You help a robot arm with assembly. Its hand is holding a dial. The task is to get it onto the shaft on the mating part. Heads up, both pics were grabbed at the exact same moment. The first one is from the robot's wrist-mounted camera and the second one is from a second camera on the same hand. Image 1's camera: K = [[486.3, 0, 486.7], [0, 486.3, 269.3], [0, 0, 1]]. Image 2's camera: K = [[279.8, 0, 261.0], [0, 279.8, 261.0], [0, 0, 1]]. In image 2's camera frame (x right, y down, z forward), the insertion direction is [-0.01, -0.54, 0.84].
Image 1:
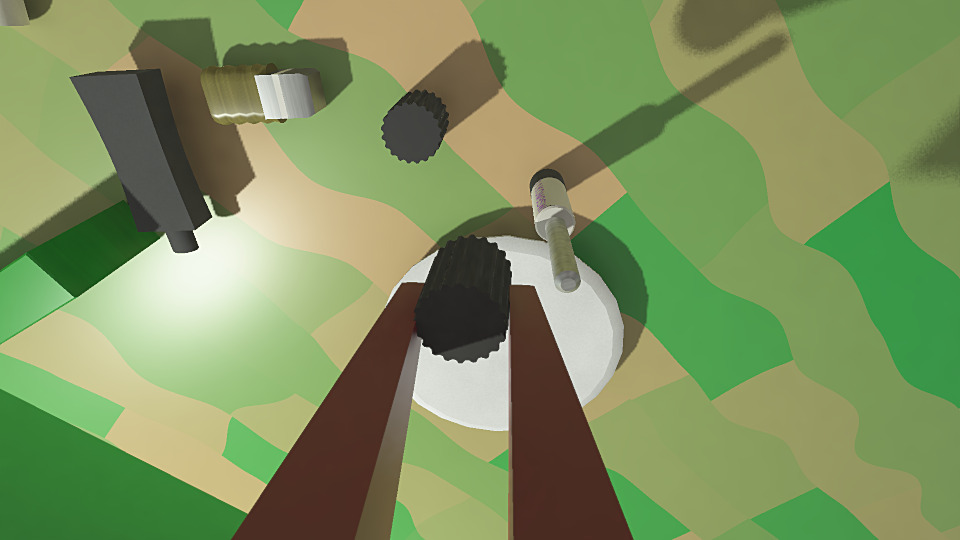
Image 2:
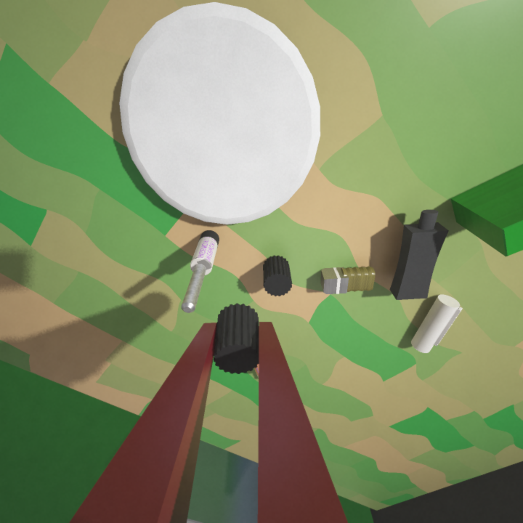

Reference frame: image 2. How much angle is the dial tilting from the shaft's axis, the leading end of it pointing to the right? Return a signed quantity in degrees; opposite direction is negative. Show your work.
Leading end at [238, 318]
20 mm back along its center line: [237, 352]
If it were straight, that would be at [235, 351]
The difference has a component of 2.4 px to the right
At about 2.31 px/mm, that's 2.4 / 2.31 = 1.0 mm
Its rear end leans asin(1.0 / 20) = 3° that way, so its leading end points to the left
Answer: -3

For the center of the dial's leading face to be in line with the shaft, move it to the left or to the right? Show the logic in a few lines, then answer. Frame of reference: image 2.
Leading end at [238, 318], shaft at [187, 309]
Gap along the axis ≈ 1.8 mm
Pushed straight on, it lands at [238, 315]
Its miss has a component of 51.1 px to the right
Scale that way ≈ 2.05 px/mm
Offset = 51.1 / 2.05 = 24.9 mm
Answer: left
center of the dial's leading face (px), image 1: [472, 271]
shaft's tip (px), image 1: [568, 284]
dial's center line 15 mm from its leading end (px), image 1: [465, 302]
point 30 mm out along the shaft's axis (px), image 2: [171, 361]
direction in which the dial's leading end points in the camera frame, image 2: [-0.06, -0.56, 0.83]
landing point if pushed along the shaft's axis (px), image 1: [472, 267]

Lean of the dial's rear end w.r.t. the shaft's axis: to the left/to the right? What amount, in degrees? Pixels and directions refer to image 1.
3° left

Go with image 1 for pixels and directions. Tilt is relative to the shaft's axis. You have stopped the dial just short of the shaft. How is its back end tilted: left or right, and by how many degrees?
Left, 3°

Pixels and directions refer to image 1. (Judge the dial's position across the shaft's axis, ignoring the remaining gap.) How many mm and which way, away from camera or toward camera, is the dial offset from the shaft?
6.7 mm toward the camera.

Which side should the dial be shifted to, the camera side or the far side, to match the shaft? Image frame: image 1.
The far side, 6.7 mm.
